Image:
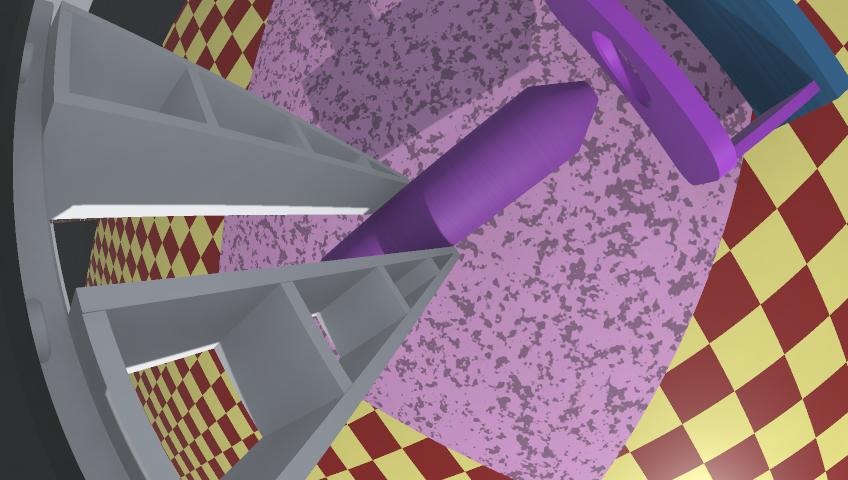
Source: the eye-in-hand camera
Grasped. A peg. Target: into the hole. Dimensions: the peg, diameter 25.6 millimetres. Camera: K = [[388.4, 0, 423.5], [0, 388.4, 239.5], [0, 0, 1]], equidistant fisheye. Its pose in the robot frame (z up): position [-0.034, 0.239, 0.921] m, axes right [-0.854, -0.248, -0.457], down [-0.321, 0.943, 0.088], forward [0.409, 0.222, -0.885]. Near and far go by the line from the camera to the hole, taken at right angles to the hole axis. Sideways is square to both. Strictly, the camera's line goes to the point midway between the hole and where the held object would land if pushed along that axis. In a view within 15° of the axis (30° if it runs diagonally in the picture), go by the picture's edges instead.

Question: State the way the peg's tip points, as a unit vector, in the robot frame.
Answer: [-0.59, -0.80, -0.09]
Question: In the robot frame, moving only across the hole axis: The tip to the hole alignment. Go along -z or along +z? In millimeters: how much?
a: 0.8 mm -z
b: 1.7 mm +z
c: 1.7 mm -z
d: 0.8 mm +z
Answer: c
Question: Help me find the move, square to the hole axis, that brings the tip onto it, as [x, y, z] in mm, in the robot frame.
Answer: [0.0, 0.0, -1.7]
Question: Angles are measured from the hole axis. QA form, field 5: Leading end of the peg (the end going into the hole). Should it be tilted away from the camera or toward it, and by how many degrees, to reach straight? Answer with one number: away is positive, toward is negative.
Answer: -6°
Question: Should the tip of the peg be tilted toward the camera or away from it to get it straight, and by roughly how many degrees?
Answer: Toward the camera, 6°
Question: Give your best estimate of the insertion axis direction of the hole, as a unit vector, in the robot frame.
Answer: [-0.62, -0.78, 0.00]
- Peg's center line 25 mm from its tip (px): [529, 137]
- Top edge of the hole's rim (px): [594, 35]
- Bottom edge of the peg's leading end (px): [598, 100]
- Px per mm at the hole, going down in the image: 3.2
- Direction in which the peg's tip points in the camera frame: [0.75, -0.57, -0.34]
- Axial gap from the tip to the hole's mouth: 12.9 mm
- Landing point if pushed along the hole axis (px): [621, 67]
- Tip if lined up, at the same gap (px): [590, 92]
